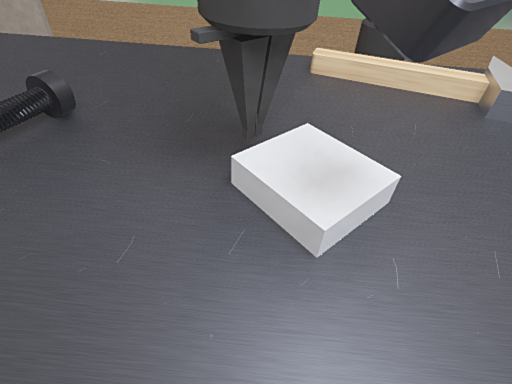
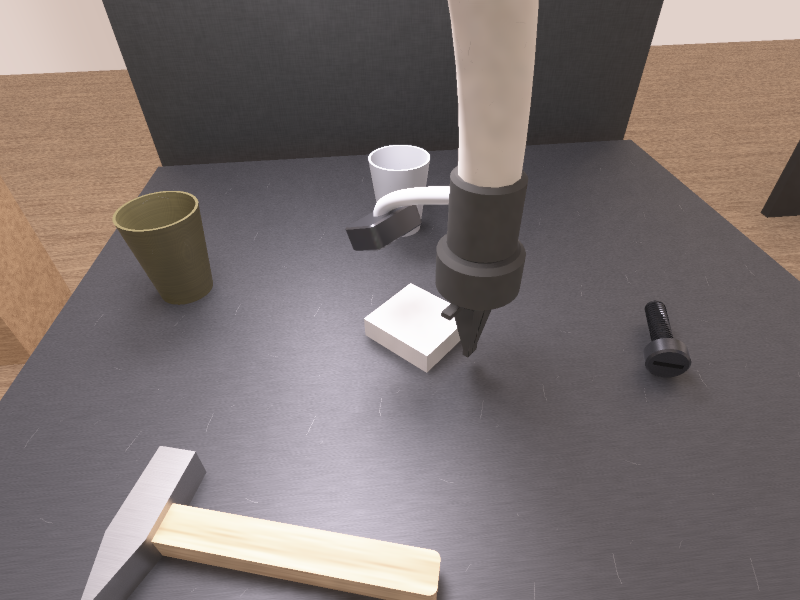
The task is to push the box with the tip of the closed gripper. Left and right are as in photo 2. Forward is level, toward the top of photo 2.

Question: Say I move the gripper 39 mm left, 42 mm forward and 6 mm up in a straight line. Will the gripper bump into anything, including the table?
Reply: Yes
